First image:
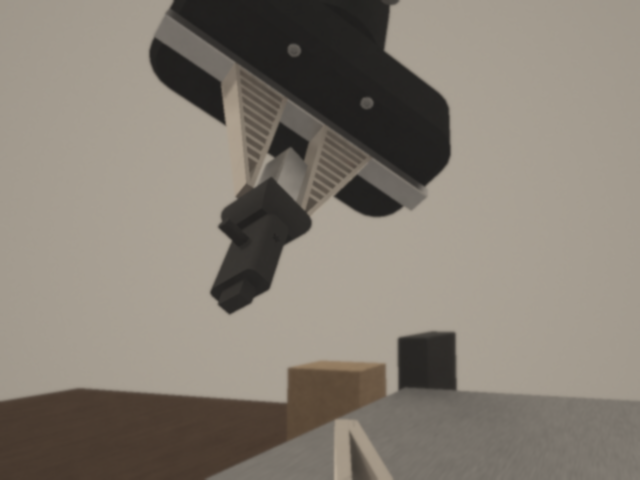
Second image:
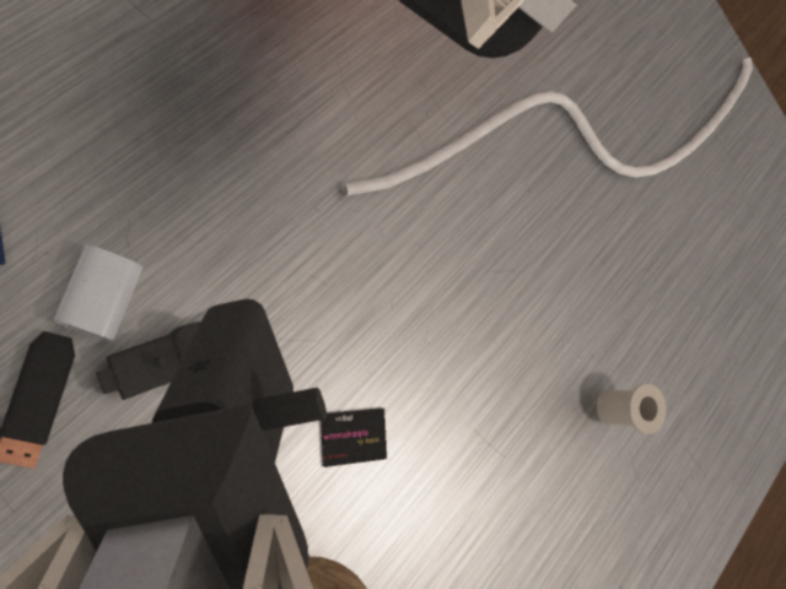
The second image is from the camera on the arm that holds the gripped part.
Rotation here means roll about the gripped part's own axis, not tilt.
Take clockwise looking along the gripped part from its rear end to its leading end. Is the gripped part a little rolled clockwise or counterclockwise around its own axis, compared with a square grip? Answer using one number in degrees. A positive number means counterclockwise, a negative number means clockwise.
+14.3

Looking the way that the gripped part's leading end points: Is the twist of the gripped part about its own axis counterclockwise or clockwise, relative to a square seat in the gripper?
counterclockwise
